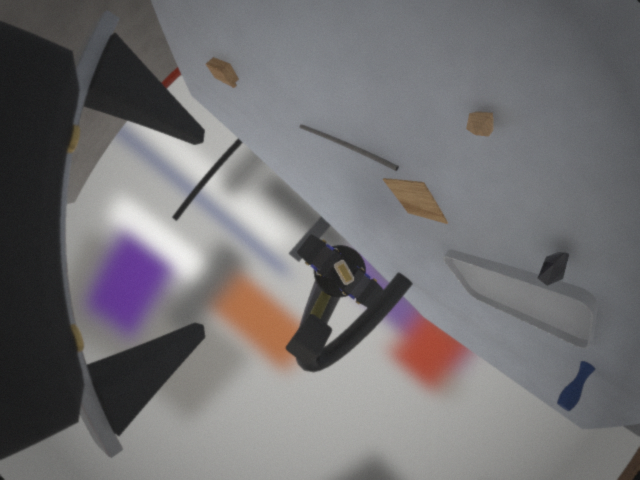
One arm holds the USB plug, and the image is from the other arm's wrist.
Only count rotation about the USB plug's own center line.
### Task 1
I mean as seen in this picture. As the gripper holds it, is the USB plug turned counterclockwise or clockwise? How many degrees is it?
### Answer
Clockwise, 23.2 deg

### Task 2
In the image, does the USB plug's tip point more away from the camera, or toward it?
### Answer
Toward
